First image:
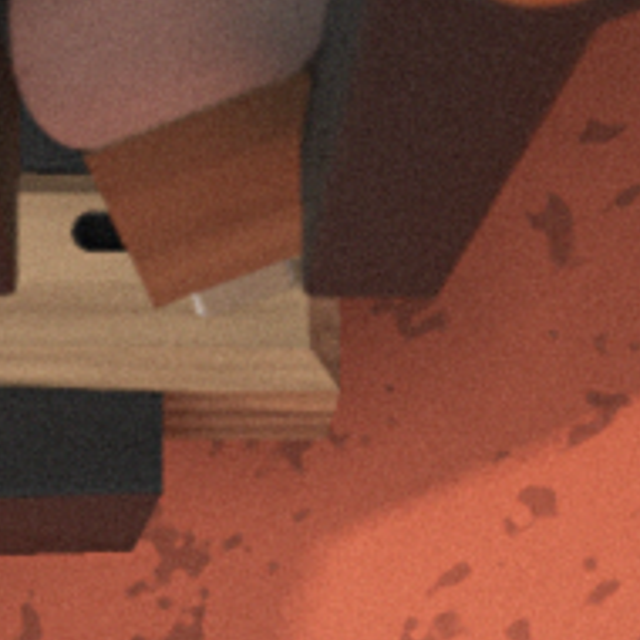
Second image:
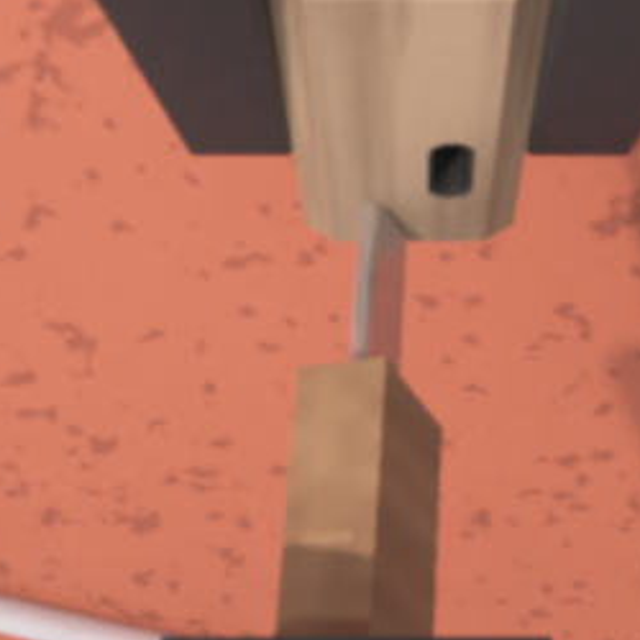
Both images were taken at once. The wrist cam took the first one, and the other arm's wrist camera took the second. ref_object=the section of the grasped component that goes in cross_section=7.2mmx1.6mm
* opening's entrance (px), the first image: (133, 231)
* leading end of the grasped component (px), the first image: (245, 292)
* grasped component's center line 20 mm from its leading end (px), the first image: (216, 199)
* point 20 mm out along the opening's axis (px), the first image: (129, 114)
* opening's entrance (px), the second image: (450, 171)
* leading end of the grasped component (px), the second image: (383, 225)
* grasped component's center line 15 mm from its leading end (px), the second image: (371, 414)
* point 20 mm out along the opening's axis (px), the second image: (453, 456)
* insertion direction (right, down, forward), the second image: [0.00, -0.95, 0.31]
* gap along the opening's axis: 0.6 mm
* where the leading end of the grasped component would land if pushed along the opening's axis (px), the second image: (383, 217)
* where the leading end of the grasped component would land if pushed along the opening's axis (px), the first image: (244, 295)
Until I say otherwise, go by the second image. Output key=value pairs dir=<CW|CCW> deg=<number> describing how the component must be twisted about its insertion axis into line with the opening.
dir=CW deg=19.4
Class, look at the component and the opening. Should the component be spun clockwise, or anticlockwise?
clockwise
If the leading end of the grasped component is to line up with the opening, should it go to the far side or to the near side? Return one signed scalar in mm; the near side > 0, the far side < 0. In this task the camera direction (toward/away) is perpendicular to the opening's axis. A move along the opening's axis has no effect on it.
7.8
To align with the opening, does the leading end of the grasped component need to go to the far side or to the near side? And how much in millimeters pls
7.8 mm to the near side
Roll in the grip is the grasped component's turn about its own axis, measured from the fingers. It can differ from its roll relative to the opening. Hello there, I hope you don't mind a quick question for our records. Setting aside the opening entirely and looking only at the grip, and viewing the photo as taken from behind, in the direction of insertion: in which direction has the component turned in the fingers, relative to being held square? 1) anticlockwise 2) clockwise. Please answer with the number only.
1
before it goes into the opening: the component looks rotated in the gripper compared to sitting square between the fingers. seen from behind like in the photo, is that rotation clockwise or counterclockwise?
counterclockwise
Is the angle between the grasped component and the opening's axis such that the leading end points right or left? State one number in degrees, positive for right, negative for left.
2.7
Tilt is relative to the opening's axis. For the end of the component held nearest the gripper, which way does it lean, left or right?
left
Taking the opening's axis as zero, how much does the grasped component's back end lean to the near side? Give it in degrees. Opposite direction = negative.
7.3
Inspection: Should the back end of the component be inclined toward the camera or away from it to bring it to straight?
The back end should be inclined 7.3° away from the camera.
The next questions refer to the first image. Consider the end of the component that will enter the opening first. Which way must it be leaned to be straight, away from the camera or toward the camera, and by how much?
Toward the camera, 3.0°
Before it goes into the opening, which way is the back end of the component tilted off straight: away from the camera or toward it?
The back end is tilted 3.0° toward the camera.
